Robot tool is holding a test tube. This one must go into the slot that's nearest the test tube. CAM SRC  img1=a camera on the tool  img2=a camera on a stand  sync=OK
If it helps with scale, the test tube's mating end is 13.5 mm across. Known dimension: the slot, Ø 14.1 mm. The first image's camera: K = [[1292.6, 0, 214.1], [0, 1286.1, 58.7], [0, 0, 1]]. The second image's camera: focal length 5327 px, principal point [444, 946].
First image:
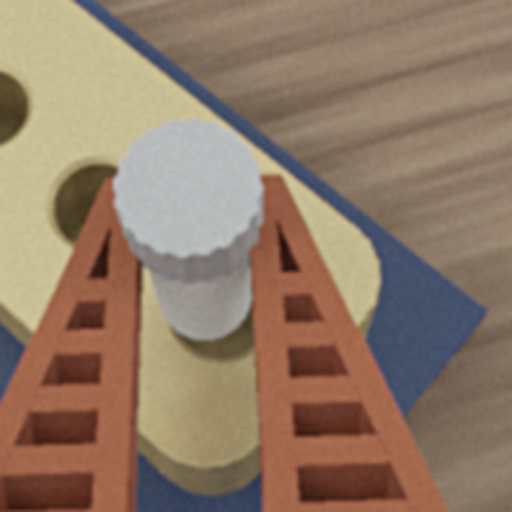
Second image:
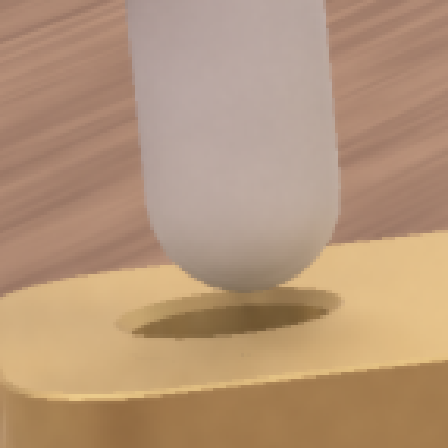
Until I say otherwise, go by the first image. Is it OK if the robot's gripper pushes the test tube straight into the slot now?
Not yet. Shift the test tube 2.1 mm right and 0.6 mm towards the camera. Then push it straight in.
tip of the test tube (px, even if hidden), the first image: [206, 304]
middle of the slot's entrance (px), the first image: [221, 309]
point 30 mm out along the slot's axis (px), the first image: [216, 242]
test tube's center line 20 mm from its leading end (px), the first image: [199, 261]
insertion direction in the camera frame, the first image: [0.03, 0.45, 0.89]
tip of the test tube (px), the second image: [252, 289]
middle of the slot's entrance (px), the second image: [229, 312]
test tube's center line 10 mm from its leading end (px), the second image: [238, 144]
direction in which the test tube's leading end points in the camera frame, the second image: [0.09, 0.95, 0.30]
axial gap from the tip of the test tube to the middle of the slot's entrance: 1.2 mm
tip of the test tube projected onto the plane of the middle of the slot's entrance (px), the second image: [254, 306]
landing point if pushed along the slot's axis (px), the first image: [206, 306]

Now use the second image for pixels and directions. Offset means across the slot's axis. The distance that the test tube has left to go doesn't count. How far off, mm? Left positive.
-1.8 mm

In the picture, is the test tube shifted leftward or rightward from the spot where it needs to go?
It's shifted rightward.
